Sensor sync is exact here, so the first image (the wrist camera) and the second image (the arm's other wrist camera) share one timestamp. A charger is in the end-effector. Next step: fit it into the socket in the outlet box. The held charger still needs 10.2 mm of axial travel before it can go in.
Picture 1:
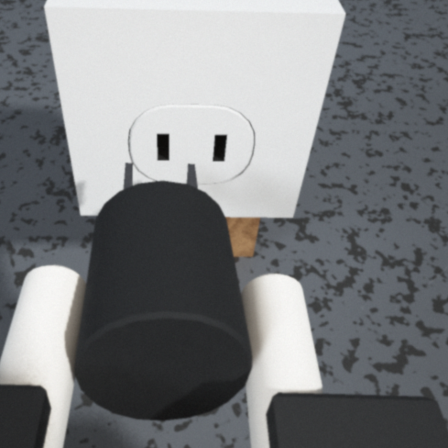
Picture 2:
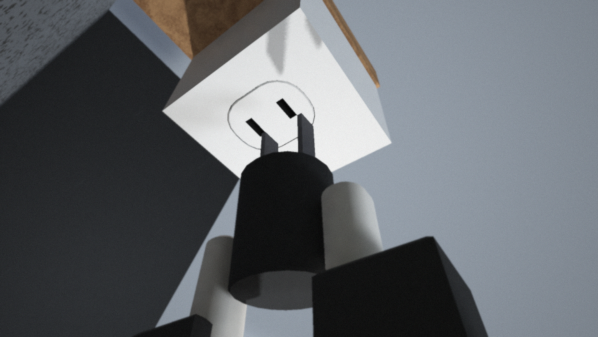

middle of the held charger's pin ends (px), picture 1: (159, 175)
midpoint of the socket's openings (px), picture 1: (191, 147)
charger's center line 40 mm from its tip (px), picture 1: (163, 328)
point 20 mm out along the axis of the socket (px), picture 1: (193, 211)
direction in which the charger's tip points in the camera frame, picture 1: [-0.06, -0.61, 0.79]
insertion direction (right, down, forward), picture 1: [-0.01, -0.71, 0.71]
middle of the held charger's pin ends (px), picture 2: (287, 129)
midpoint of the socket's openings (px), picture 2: (270, 118)
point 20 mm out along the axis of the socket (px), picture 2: (264, 159)
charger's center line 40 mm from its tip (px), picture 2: (286, 257)
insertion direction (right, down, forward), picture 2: [0.03, -0.68, 0.73]
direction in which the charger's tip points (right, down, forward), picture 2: [-0.02, -0.77, 0.63]
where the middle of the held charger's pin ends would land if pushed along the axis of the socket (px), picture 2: (289, 109)
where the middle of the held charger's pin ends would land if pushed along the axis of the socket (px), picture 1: (161, 144)
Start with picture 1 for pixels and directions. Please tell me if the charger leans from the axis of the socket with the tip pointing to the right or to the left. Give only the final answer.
left
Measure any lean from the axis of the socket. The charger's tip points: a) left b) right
a
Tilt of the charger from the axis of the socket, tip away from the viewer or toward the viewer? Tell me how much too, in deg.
away, 8°
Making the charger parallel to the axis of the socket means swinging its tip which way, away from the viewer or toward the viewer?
toward
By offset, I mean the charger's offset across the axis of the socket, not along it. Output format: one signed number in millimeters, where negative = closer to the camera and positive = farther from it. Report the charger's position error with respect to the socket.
-0.8
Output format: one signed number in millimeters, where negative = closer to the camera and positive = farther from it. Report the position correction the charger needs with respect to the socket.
0.8
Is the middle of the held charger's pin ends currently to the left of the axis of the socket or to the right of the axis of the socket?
left
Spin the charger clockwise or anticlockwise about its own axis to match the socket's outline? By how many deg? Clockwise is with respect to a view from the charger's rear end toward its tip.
anticlockwise, 2°
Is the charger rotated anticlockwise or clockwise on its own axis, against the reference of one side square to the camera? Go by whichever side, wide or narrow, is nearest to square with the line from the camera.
clockwise
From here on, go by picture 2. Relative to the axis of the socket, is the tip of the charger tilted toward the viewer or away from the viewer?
toward
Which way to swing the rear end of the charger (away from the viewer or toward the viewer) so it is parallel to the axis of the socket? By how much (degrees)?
toward, 7°
